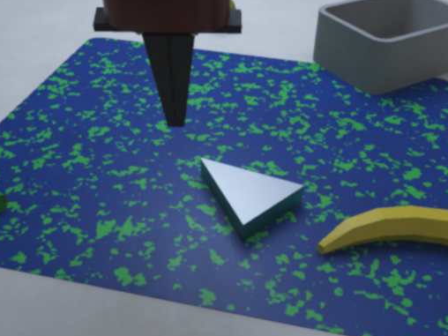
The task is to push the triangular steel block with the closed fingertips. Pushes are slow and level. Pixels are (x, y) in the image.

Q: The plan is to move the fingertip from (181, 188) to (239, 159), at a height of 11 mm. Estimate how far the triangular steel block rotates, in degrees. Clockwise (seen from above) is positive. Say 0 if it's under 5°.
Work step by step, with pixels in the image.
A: In the image, it goes mostly right.
The center of mass is at (247, 196).
The push's line passes above the center of mass.
Pushing right, above the center of mass, turns it clockwise.
Answer: 40
